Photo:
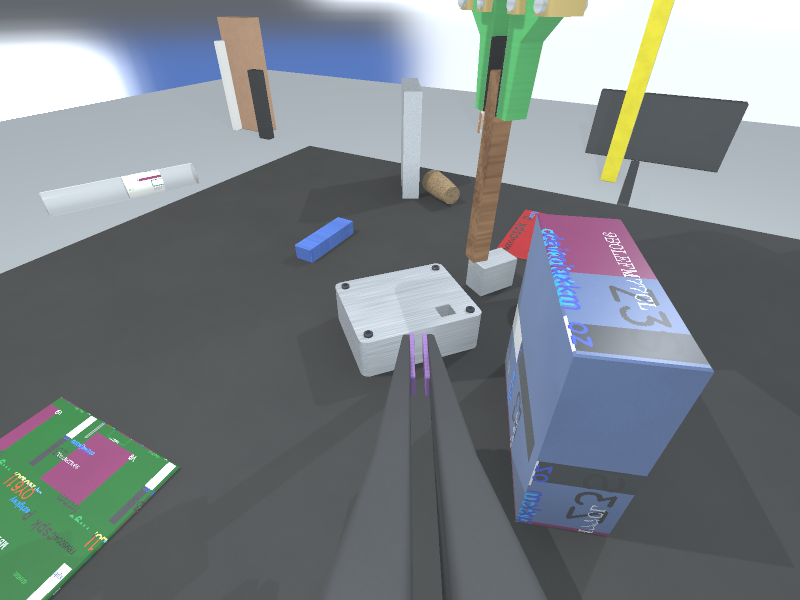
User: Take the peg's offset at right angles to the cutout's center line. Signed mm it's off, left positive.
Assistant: -12.7 mm
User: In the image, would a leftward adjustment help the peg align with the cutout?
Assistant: Yes
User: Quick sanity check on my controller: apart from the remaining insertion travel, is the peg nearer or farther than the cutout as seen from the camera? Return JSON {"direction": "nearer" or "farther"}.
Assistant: {"direction": "farther"}
